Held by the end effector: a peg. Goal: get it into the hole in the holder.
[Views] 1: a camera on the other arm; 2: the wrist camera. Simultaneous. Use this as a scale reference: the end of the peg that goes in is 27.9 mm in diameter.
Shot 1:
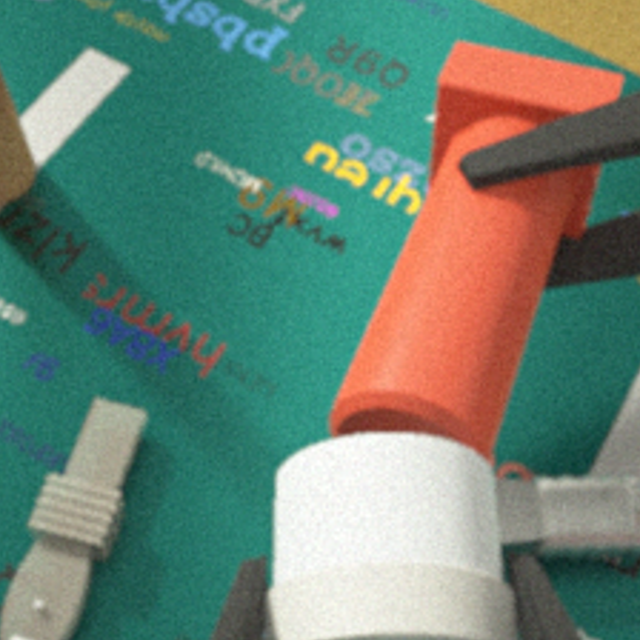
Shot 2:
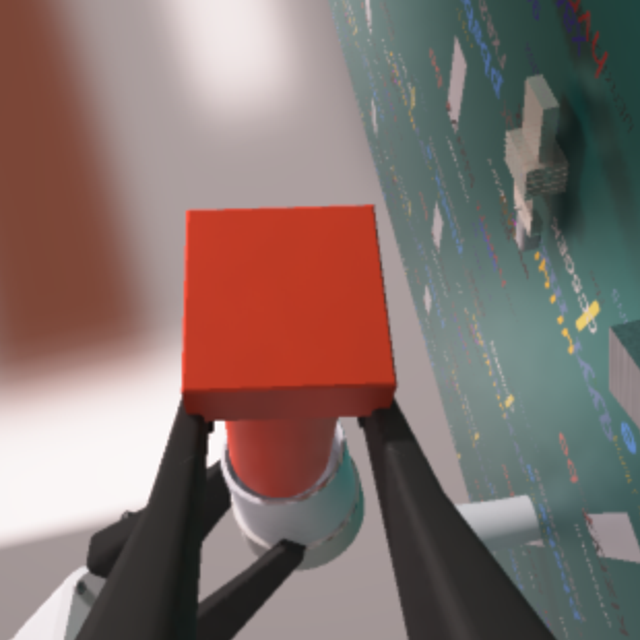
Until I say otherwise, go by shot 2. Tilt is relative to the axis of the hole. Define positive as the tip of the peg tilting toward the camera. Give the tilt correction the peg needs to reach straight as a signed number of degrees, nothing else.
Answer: 22
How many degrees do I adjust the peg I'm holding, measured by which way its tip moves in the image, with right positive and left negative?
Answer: 5°
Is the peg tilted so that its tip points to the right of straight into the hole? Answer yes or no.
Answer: no
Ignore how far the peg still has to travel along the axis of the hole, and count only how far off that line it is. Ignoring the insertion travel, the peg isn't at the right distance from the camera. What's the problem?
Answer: It's too close to the camera.
